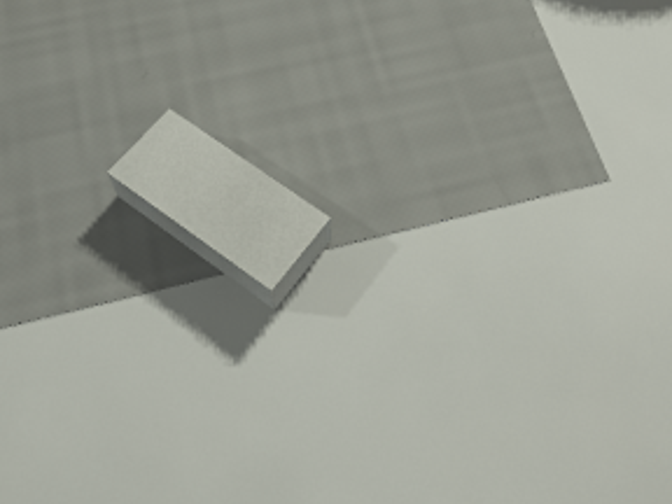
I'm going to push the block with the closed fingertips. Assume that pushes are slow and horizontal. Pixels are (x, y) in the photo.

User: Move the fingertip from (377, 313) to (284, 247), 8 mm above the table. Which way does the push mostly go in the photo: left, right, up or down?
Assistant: left

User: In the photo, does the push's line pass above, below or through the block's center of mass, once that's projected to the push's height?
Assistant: Through it

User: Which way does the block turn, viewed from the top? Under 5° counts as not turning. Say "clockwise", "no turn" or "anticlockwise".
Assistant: no turn
